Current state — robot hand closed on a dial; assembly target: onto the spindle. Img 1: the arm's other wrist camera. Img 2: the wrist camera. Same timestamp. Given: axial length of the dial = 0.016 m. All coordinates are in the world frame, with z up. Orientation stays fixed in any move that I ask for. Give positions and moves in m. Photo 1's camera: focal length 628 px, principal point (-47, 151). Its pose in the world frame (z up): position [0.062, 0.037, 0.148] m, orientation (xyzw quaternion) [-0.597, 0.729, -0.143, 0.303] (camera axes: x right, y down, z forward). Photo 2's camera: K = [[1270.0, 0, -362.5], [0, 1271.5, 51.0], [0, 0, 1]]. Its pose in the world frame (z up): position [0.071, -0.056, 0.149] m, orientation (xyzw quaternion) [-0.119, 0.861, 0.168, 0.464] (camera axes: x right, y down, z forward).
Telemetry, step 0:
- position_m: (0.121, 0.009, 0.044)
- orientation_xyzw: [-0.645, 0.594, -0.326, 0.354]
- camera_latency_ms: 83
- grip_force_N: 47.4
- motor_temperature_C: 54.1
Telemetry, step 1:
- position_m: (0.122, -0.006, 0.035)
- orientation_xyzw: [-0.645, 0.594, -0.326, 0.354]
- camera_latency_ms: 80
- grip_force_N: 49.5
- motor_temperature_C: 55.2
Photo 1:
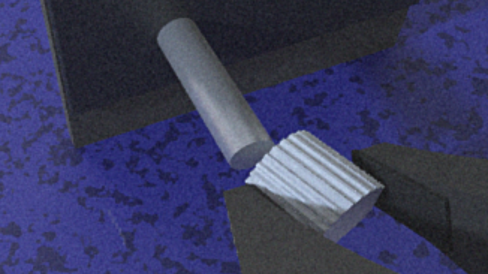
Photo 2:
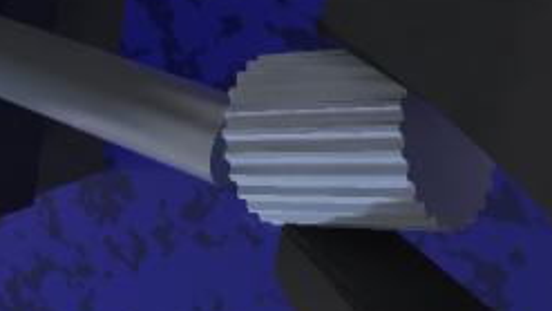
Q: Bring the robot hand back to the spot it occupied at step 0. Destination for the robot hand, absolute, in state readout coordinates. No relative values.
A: (0.121, 0.009, 0.044)
